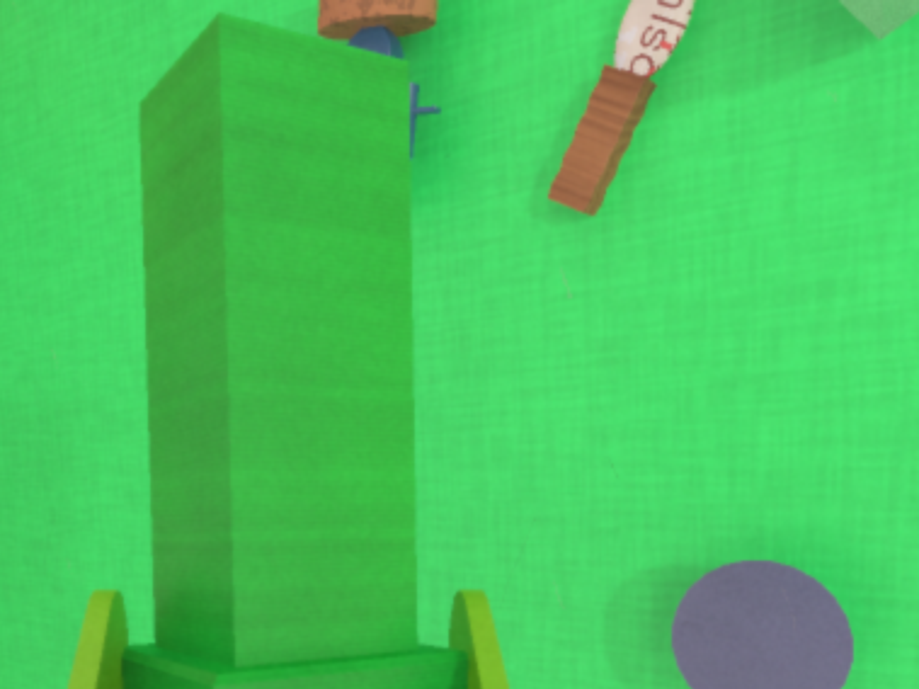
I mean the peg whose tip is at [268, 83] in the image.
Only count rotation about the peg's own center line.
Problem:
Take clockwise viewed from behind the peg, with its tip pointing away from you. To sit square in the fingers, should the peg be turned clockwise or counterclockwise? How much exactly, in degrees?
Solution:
Counterclockwise, 29 degrees
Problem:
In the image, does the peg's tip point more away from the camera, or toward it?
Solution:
Away
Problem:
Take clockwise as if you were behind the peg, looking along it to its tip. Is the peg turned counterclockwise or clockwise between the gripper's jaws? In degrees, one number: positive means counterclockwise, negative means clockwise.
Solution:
-29
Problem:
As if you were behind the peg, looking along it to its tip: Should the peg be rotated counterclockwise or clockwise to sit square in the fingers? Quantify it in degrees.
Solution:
Counterclockwise, 29 degrees
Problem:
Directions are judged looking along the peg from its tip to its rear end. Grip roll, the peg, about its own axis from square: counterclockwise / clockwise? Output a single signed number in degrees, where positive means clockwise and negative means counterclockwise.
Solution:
-29
